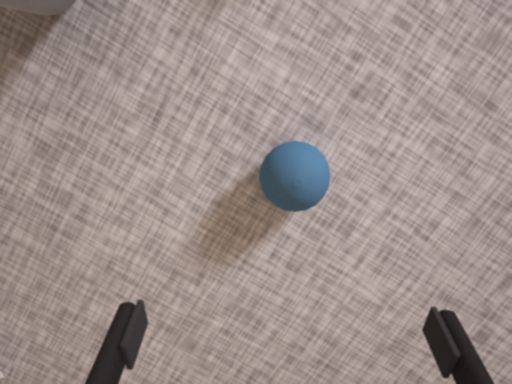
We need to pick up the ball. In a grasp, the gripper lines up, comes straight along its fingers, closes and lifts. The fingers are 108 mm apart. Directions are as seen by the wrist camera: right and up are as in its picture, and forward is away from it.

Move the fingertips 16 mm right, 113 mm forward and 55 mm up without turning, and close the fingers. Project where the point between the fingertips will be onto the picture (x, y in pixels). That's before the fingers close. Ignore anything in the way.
(294, 180)

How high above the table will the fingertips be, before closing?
32 mm

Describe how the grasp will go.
It's held firmly, and lifts cleanly.

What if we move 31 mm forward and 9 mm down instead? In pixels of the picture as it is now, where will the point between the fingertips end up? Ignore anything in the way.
(279, 311)

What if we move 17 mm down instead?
(285, 357)

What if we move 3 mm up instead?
(285, 307)
